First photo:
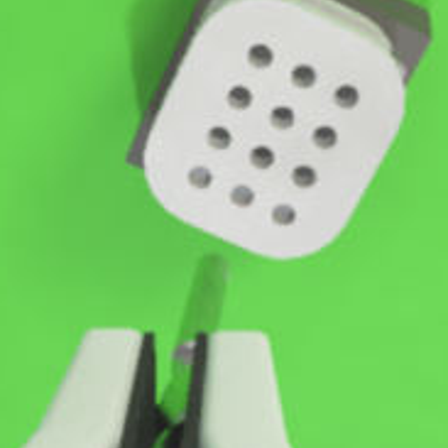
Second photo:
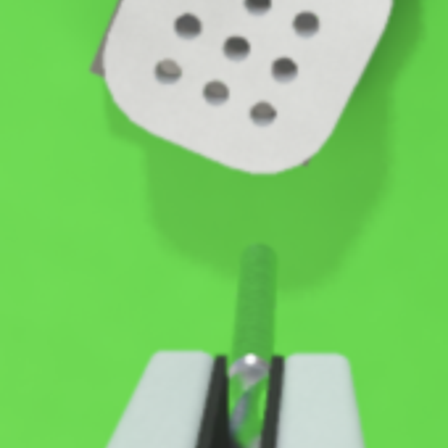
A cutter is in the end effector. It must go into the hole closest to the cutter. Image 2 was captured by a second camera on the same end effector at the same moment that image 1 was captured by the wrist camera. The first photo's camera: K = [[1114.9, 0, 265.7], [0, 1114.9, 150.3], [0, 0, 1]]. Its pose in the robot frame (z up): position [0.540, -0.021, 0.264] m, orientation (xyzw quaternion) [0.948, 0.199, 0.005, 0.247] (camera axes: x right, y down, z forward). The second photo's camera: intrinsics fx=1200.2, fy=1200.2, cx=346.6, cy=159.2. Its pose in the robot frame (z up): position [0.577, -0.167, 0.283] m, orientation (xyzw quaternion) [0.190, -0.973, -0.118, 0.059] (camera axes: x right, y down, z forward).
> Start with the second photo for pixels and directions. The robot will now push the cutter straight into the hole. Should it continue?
Yes. It's lined up and straight, so slide it straight in.
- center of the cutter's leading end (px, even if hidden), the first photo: [213, 267]
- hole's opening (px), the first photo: [239, 98]
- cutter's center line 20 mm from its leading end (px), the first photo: [198, 330]
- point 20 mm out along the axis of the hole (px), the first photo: [234, 128]
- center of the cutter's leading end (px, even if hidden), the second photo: [258, 258]
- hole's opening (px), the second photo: [284, 70]
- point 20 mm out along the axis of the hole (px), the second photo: [279, 104]
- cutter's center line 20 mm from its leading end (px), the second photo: [253, 337]
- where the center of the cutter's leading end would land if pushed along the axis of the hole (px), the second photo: [284, 69]
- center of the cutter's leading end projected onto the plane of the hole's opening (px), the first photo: [239, 98]
